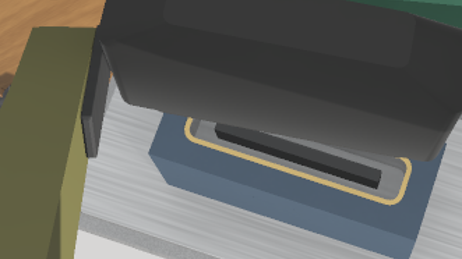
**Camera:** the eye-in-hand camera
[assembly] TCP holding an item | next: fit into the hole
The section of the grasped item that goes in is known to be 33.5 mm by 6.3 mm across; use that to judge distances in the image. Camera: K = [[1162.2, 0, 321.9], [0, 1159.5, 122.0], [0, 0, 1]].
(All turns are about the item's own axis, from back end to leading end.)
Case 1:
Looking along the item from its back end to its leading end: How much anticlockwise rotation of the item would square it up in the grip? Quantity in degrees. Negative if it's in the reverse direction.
9.9
